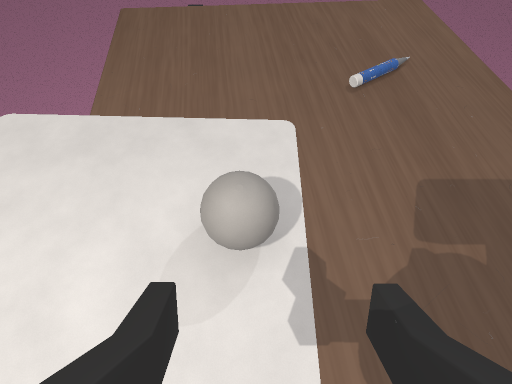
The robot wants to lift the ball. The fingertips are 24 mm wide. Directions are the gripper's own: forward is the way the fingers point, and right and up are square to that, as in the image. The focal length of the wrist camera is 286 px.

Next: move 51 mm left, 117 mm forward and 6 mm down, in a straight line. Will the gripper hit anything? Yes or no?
Yes
